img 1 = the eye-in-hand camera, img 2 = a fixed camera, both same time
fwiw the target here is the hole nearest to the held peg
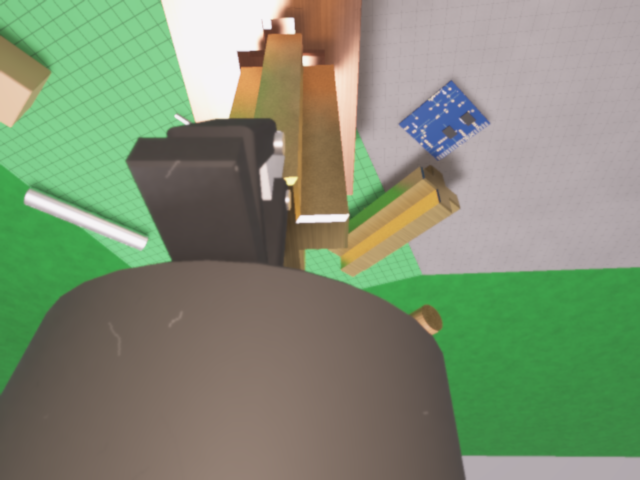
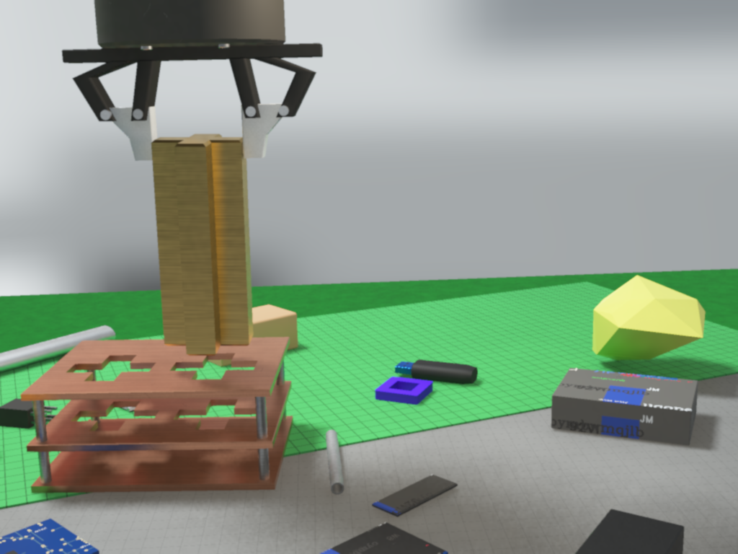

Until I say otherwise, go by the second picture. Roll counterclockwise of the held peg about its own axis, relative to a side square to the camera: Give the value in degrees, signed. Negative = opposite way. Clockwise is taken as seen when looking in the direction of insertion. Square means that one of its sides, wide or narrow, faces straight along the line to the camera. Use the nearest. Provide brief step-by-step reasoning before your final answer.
Across its tip, its midline runs from [170, 341] to [248, 342]
Square to the camera, that would run from [169, 344] to [249, 339]
So it's rolled about 12° clockwise
Answer: -12
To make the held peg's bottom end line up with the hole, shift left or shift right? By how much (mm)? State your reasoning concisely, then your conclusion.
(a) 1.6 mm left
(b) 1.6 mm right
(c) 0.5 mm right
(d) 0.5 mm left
Tip at [209, 341], hole at [214, 365]
Gap along the axis ≈ 13.8 mm
Pushed straight in, it lands at [211, 368]
Its miss has a component of 3.2 px left
Scale that way ≈ 2.03 px/mm
Offset = 3.2 / 2.03 = 1.6 mm
Answer: b
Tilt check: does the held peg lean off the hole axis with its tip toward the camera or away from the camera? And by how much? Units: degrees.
away, 3°
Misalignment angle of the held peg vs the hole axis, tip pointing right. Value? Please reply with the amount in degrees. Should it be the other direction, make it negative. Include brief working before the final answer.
Tip at [209, 341]
50 mm back along its center line: [204, 243]
If it were straight, that would be at [203, 242]
The difference has a component of 1.2 px right
At about 2.11 px/mm, that's 1.2 / 2.11 = 0.6 mm
Its back end leans asin(0.6 / 50) = 1° that way, so its tip points left
Answer: -1
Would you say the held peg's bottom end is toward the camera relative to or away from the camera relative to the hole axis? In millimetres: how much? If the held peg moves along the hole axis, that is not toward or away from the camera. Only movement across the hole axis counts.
toward, 4.4 mm
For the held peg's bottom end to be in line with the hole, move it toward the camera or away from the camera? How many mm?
away, 4.4 mm
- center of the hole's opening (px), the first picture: [281, 65]
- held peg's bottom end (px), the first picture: [288, 80]
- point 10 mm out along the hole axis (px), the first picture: [279, 74]
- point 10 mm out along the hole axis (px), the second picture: [213, 346]
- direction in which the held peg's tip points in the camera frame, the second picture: [0.00, 0.96, 0.27]
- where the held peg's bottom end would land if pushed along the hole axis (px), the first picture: [291, 66]
